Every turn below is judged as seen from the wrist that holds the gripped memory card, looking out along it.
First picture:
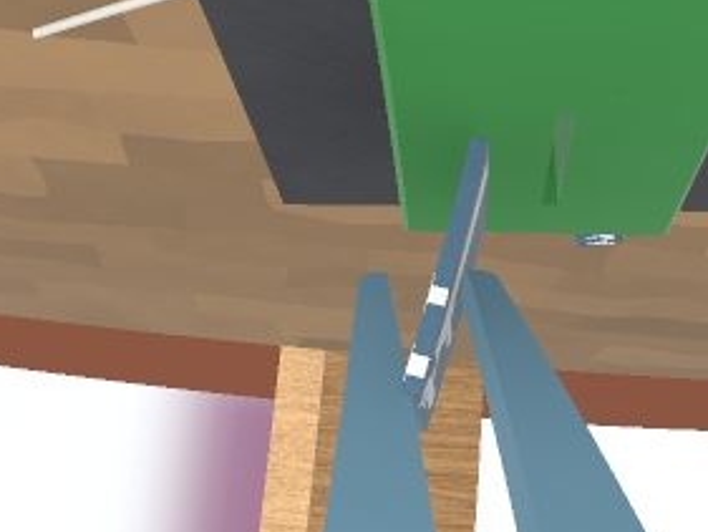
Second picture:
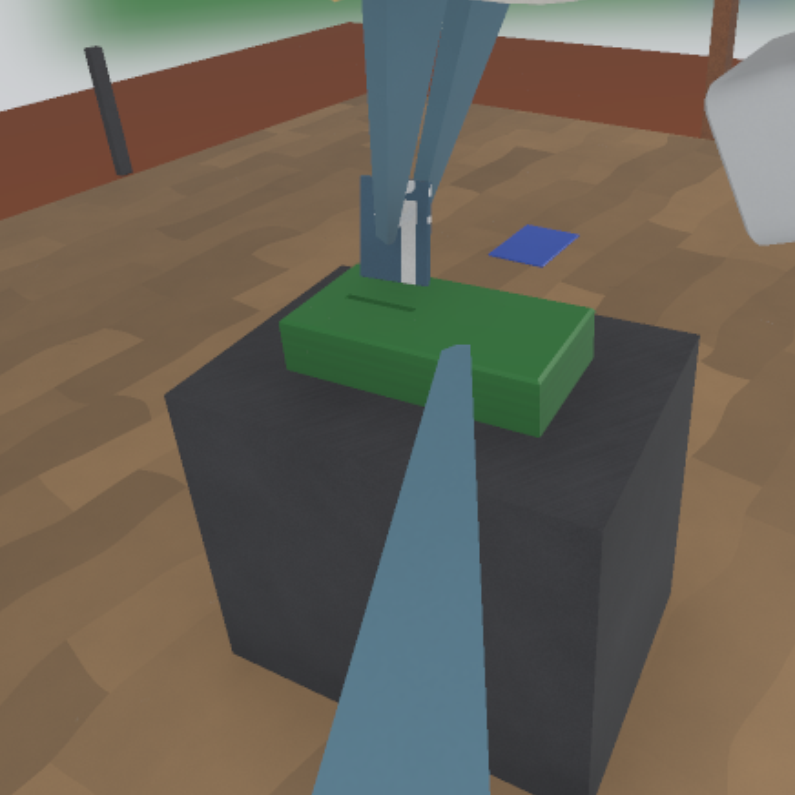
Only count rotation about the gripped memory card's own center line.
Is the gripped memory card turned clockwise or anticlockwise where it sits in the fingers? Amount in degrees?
15° anticlockwise

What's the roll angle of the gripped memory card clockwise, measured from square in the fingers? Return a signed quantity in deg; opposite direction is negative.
-15
